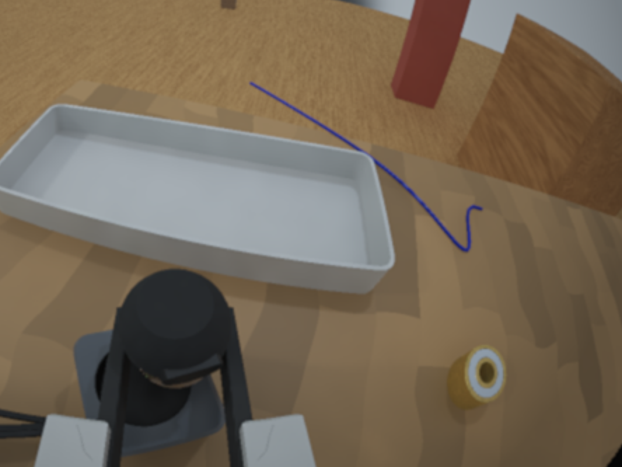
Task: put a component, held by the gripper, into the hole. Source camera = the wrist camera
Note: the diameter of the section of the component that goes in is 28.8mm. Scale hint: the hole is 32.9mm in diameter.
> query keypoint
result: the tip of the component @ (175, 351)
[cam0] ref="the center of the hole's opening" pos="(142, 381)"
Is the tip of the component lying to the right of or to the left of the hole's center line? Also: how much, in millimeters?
Right, 11.2 mm
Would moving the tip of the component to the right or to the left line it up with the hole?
Left
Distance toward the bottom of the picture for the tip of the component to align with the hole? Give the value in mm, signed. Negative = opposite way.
11.8
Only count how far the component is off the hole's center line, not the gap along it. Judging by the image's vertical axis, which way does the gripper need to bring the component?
Down
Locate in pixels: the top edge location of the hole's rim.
(144, 340)
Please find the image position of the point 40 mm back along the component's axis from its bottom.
(175, 310)
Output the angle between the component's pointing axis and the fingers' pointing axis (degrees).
72°
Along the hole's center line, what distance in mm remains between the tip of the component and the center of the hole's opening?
Unclear when looking along the axis: about 0 to 4 mm. A look from the side would help.
